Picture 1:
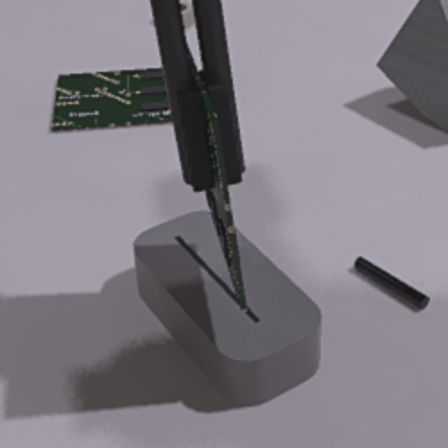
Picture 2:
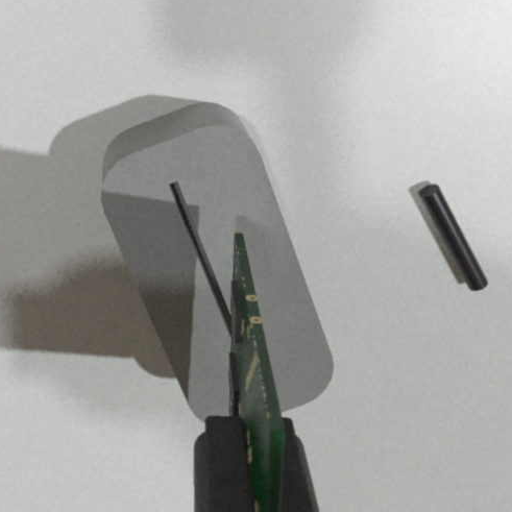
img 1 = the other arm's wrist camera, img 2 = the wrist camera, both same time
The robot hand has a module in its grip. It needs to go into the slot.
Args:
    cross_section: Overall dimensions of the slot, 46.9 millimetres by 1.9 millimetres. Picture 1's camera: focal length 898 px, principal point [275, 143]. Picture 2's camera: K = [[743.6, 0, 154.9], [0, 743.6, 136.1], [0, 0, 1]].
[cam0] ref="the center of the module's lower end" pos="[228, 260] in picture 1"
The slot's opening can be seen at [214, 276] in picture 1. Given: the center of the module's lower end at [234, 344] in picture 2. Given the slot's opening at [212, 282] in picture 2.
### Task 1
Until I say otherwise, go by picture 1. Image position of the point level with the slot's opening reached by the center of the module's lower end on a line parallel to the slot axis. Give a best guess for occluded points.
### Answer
[229, 290]
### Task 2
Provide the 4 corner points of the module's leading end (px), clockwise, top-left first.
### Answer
[211, 217], [216, 216], [247, 310], [241, 312]
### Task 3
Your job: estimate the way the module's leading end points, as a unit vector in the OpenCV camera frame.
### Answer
[0.10, 0.85, 0.51]
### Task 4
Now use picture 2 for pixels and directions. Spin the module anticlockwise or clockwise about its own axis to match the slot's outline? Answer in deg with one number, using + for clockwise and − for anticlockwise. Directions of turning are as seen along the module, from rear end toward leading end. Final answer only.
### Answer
-21
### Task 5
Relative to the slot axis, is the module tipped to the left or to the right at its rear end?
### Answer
Left
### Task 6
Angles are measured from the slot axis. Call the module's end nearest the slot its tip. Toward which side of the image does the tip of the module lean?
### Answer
Right
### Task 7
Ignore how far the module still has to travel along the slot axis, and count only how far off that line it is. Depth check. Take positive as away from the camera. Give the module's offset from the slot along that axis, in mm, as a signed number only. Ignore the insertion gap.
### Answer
+7.8
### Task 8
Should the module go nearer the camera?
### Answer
Yes
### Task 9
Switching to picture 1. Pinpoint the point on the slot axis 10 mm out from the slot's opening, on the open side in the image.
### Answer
[213, 250]
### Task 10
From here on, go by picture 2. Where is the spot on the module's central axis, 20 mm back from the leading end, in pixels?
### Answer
[242, 406]
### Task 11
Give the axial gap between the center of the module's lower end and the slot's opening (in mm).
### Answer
11.7
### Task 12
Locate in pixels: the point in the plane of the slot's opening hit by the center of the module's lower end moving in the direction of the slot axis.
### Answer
[226, 313]
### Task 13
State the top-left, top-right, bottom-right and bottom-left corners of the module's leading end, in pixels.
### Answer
[233, 233], [242, 233], [235, 447], [227, 447]
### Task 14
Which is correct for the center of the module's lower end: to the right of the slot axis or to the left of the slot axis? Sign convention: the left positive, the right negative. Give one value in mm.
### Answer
-1.0
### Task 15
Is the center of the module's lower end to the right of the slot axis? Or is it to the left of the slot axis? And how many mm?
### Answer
1.0 mm right
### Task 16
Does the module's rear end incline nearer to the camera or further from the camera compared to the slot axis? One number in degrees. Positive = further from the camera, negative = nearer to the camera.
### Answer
-4
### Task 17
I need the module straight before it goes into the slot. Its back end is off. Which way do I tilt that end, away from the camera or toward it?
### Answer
Away from the camera.
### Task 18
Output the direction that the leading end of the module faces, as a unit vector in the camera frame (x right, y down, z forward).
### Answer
[0.04, -0.24, 0.97]
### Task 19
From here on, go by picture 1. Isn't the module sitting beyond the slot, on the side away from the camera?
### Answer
No
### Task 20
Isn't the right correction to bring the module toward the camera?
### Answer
No
